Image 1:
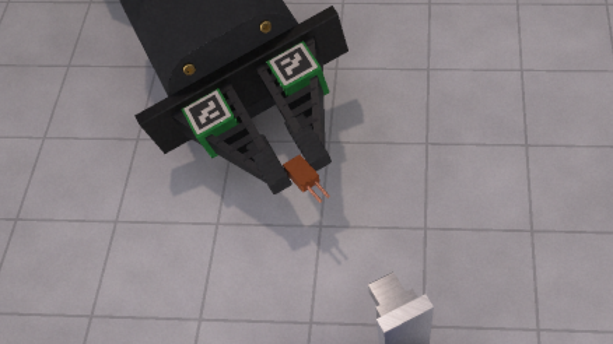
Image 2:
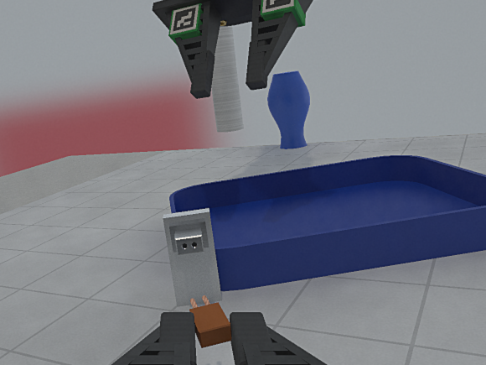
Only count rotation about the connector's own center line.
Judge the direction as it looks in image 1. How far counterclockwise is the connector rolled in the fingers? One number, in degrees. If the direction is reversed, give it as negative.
-10
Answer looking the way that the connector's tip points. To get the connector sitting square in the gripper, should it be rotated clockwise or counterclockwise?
Clockwise
